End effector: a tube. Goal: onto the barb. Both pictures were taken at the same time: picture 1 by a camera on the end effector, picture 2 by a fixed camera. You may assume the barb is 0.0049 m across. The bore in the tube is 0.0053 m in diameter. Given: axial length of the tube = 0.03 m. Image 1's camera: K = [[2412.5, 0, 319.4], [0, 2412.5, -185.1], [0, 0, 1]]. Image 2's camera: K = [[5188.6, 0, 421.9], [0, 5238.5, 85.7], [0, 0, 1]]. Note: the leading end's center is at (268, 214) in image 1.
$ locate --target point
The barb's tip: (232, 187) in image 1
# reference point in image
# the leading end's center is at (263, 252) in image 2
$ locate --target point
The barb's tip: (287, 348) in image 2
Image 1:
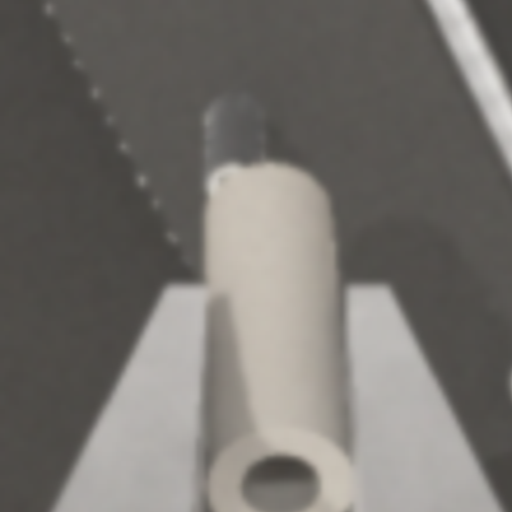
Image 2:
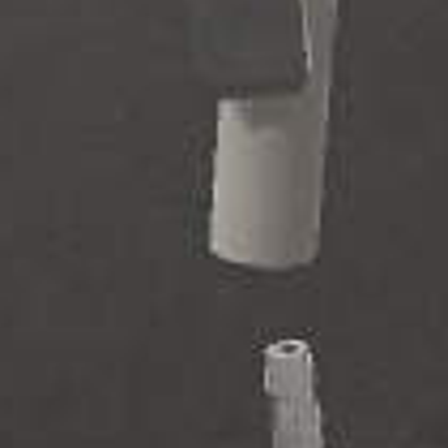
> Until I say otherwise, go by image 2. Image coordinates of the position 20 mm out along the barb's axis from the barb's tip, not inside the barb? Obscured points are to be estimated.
(258, 135)

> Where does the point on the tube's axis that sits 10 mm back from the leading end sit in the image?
(271, 144)

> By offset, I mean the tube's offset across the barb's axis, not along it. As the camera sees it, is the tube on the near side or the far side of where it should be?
the far side

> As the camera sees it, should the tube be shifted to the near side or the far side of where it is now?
the near side

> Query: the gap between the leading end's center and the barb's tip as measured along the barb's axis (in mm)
8.2 mm

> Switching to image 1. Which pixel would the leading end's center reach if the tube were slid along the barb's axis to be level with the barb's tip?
(268, 172)

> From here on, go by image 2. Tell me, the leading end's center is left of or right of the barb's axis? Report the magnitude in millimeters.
Left, 1.0 mm

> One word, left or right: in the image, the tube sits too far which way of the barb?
left

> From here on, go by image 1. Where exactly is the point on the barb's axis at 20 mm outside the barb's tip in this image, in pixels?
(227, 299)

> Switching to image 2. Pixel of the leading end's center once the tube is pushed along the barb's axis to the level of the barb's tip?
(274, 338)

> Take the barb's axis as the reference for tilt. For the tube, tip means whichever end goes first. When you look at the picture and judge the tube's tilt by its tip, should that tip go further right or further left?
The tip should go further right.

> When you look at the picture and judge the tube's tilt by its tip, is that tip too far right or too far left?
The tip is too far left.

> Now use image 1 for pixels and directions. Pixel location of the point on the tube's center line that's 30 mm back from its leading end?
(280, 482)
